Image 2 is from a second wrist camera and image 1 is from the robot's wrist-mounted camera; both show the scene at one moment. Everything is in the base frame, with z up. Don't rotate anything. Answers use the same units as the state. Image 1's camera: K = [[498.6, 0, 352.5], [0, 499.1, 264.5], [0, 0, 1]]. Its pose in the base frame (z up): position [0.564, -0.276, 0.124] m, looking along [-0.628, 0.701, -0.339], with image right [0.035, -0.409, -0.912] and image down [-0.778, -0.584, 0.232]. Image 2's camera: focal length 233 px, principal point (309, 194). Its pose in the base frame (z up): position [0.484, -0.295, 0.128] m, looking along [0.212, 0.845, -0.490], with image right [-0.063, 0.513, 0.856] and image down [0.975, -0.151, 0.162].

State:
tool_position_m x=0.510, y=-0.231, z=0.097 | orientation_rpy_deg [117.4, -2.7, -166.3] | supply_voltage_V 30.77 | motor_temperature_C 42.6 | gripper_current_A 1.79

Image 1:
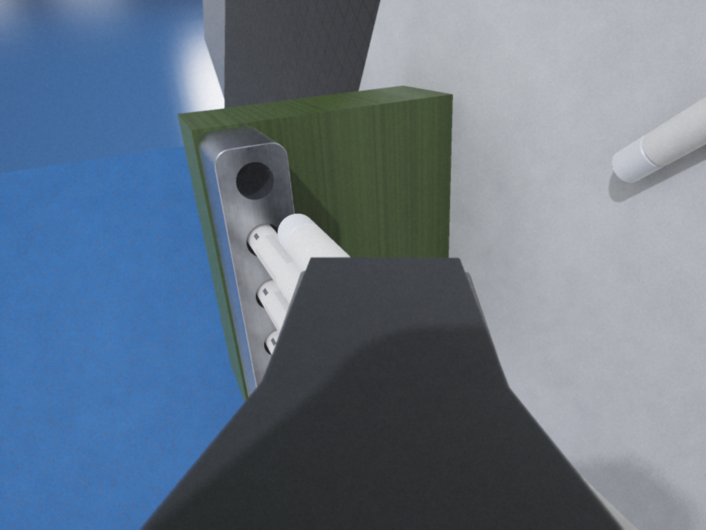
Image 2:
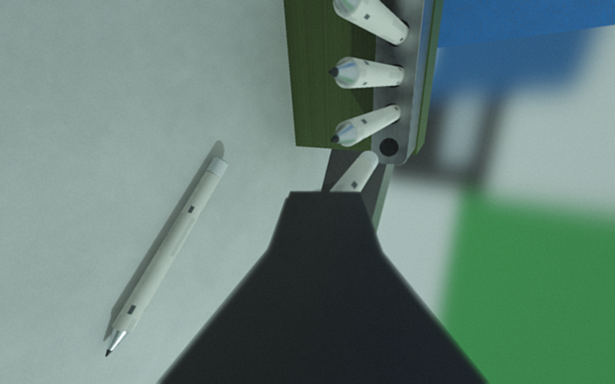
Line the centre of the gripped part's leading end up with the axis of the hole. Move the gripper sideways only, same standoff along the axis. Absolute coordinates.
x=0.513, y=-0.230, z=0.097
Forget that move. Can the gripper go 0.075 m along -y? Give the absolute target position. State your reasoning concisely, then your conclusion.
Now at x=0.510, y=-0.231, z=0.097
Move by x=0.000, y=-0.075, z=0.000
x: 0.510 + 0.000 = 0.510
y: -0.231 - 0.075 = -0.306
z: 0.097 + 0.000 = 0.097
Answer: x=0.510, y=-0.306, z=0.097
